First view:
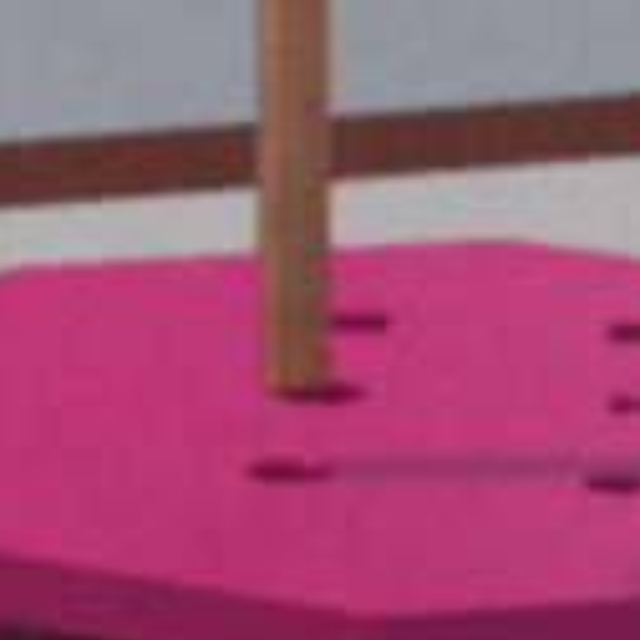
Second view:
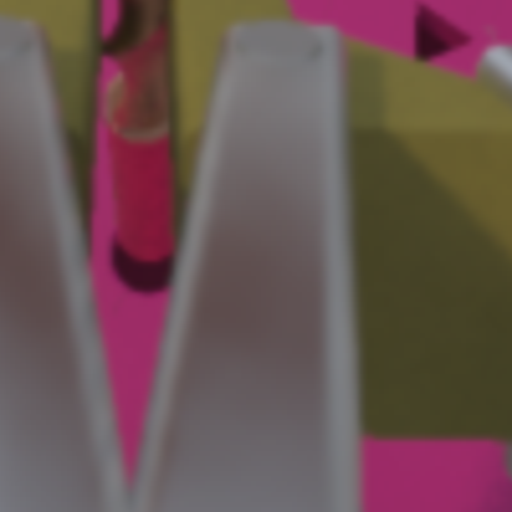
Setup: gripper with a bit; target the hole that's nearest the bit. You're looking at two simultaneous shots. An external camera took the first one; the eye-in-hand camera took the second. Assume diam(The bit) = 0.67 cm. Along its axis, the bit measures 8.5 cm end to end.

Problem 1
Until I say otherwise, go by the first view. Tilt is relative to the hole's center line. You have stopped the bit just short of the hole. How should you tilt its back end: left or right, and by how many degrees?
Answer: Right, 2°

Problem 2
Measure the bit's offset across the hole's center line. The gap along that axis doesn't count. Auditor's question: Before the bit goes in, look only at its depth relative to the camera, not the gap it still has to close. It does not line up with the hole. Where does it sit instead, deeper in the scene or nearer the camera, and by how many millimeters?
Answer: Deeper in the scene, 1.1 mm

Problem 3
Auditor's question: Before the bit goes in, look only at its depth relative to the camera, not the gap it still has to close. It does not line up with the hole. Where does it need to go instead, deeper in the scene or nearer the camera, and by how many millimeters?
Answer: Nearer the camera, 1.1 mm

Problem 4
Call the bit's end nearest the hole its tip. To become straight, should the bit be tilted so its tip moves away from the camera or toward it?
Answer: It should be tilted so its tip moves away from the camera.
